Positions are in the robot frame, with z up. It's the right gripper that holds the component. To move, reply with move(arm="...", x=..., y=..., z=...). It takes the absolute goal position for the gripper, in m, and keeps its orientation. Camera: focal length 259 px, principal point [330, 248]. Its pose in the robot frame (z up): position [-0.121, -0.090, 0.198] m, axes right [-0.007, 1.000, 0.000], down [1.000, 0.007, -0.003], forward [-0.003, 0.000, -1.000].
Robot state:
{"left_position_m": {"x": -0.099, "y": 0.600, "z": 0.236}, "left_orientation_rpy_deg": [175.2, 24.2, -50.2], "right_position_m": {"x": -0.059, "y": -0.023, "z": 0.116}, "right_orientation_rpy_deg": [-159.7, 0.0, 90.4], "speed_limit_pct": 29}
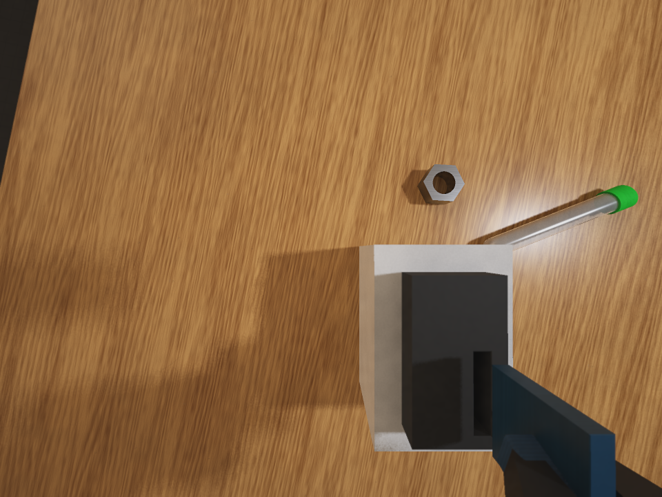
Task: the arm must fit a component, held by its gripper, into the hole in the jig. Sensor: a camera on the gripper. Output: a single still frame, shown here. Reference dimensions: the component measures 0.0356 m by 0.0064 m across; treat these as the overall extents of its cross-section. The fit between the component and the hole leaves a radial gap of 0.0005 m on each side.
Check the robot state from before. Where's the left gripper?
{"x": -0.099, "y": 0.600, "z": 0.236}
